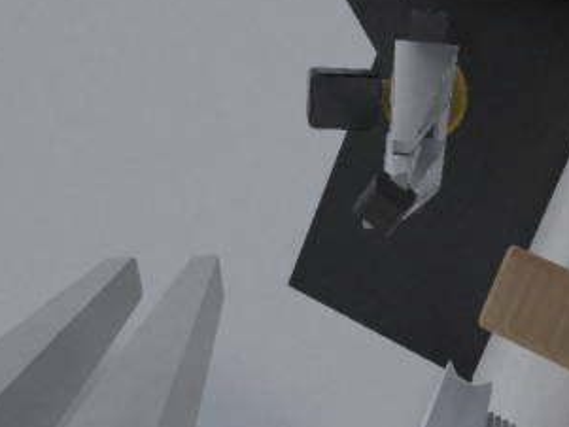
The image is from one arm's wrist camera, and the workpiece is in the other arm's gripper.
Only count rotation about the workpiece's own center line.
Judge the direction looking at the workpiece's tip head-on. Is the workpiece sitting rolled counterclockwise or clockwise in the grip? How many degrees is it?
clockwise, 30°
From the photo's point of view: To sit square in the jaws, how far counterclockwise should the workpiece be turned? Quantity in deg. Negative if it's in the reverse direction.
30
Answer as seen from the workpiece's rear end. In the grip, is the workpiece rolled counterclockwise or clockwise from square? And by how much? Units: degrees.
counterclockwise, 30°
